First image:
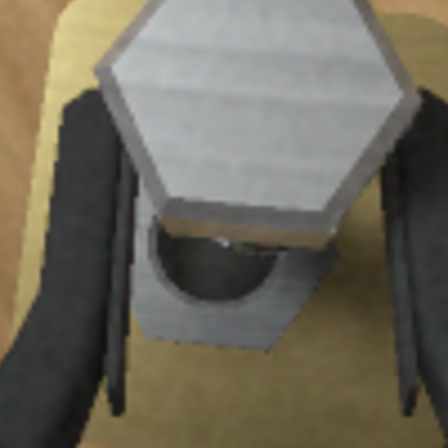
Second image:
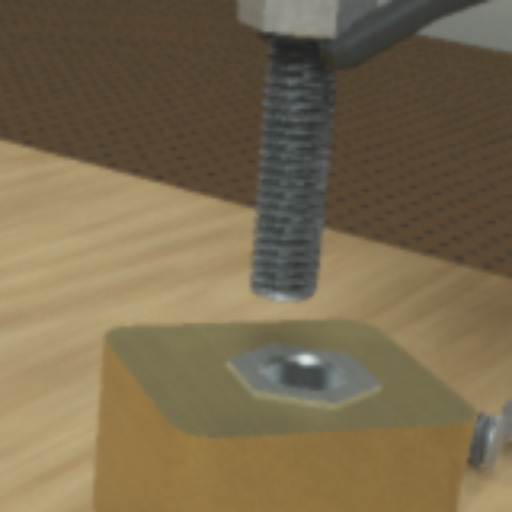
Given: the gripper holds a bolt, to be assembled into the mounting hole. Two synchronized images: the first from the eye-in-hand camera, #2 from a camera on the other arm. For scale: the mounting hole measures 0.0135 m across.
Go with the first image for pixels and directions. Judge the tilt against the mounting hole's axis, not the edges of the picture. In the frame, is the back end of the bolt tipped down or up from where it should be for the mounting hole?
up
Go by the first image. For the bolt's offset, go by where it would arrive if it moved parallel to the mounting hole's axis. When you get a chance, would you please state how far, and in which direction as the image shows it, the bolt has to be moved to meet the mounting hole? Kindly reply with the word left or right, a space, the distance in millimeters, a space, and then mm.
left 4.8 mm
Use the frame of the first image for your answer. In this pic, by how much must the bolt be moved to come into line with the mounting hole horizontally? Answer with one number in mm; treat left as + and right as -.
+4.8 mm
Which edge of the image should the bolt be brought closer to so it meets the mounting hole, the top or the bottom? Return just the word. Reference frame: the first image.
bottom
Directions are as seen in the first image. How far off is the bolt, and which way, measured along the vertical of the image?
3.6 mm toward the top
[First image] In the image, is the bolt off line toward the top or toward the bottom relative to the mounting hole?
Toward the top
